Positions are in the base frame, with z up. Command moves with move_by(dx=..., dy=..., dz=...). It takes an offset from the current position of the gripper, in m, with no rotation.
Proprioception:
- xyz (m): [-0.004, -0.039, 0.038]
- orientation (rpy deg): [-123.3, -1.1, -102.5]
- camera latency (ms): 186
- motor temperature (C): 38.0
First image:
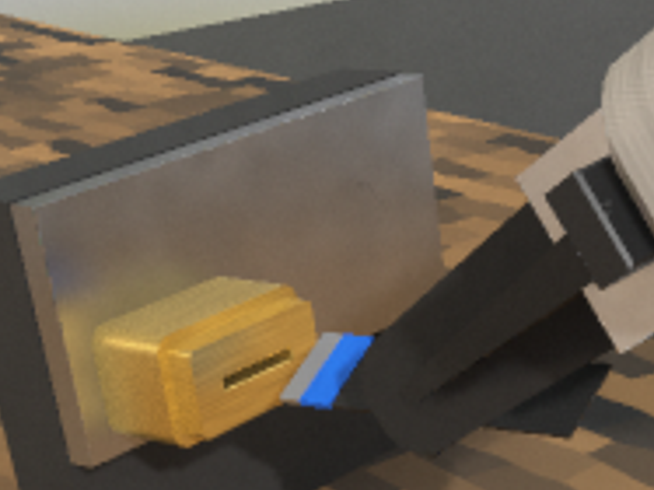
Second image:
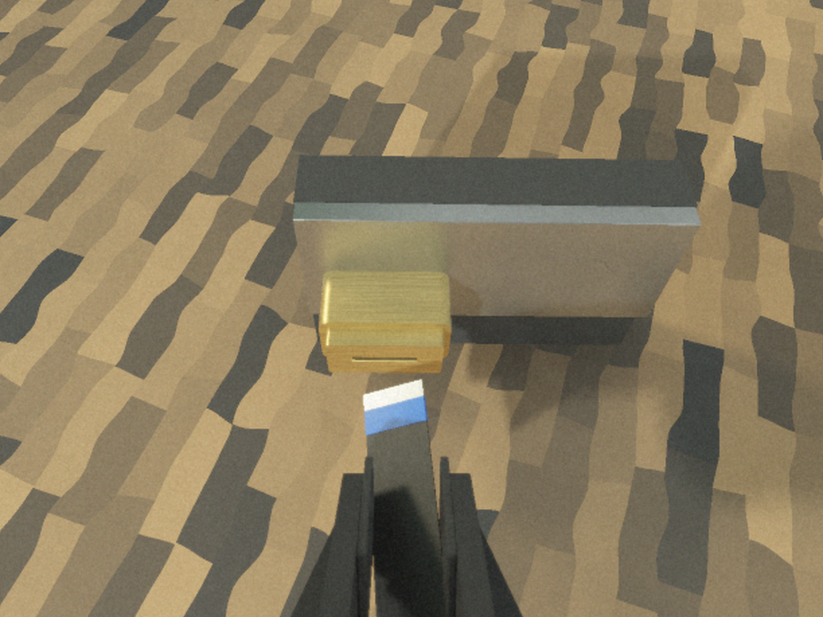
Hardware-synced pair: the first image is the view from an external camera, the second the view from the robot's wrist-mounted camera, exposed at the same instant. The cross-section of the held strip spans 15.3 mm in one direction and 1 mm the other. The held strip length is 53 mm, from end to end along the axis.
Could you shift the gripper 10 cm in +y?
move_by(dx=0.000, dy=0.100, dz=0.000)
